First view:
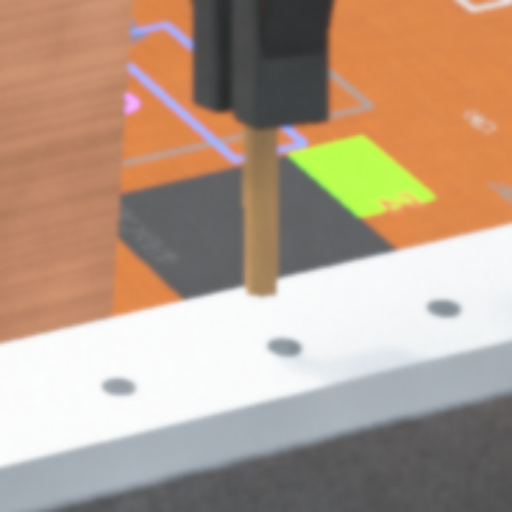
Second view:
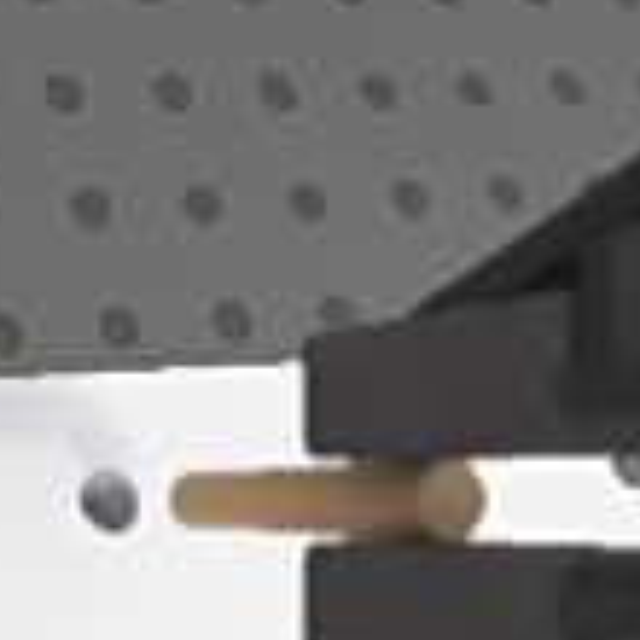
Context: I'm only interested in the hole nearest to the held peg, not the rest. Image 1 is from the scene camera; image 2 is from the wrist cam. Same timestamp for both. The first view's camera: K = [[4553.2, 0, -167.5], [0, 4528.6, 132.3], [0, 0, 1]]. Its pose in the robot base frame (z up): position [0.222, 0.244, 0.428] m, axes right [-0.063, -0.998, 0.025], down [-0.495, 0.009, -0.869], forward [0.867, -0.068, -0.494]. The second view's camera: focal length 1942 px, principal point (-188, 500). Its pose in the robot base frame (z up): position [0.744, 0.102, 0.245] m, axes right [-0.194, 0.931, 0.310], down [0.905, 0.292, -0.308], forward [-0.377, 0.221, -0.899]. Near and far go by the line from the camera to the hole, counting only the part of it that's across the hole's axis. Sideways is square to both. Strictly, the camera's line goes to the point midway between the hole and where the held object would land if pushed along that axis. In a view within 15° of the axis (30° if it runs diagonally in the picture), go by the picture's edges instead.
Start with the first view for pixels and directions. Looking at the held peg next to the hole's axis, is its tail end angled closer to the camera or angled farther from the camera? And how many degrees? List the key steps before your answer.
If it were straight, the held peg would be seen about 59° from end-on
It's seen about 76° from end-on
Its tail end leans 76 - 59 = 17° farther from the camera, so its tip points closer to the camera
Answer: 17° farther

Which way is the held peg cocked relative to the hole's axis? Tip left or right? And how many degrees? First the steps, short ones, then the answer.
Tip at (261, 294)
10 mm back along its center line: (261, 214)
If it were straight, that would be at (267, 224)
The difference has a component of 7.3 px left
At about 8.29 px/mm, that's 7.3 / 8.29 = 0.9 mm
Its tail end leans asin(0.9 / 10) = 5° that way, so its tip points right
Answer: 5° right

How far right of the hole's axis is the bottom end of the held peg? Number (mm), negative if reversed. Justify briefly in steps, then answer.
Tip at (261, 294), hole at (284, 347)
Gap along the axis ≈ 6.9 mm
Pushed straight in, it lands at (257, 341)
Its miss has a component of 26.9 px left
Scale that way ≈ 8.19 px/mm
Offset = 26.9 / 8.19 = 3.3 mm
Answer: -3.3
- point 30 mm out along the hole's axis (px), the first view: (303, 135)
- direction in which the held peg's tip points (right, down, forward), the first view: [0.02, 0.98, 0.20]
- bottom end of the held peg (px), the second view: (195, 500)
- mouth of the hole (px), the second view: (110, 501)
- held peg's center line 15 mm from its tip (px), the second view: (310, 500)
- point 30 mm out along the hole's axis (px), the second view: (351, 335)
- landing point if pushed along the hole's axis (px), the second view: (147, 530)

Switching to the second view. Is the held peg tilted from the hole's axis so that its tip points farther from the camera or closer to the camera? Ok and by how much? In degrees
12° farther

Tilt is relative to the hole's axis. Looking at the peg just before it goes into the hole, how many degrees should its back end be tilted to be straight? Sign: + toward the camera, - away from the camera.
-12°
